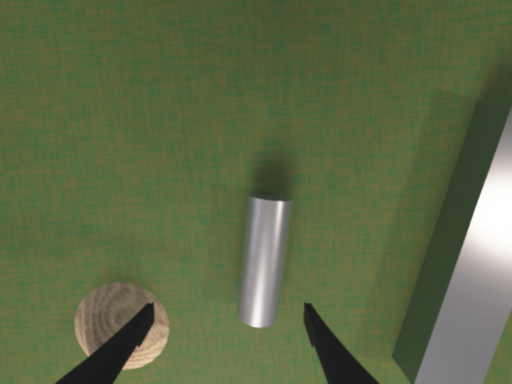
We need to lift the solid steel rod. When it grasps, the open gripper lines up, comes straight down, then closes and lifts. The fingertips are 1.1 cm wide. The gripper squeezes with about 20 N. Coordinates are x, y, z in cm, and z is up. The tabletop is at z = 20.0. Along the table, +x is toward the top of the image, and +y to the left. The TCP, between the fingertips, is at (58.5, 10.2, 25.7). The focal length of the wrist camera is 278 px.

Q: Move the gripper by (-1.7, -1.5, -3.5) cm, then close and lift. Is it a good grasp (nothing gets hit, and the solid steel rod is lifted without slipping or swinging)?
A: No

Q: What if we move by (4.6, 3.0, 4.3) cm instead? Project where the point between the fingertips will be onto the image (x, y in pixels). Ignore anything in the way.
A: (126, 253)

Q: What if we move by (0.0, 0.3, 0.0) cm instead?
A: (223, 311)

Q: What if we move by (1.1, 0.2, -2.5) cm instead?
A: (228, 270)
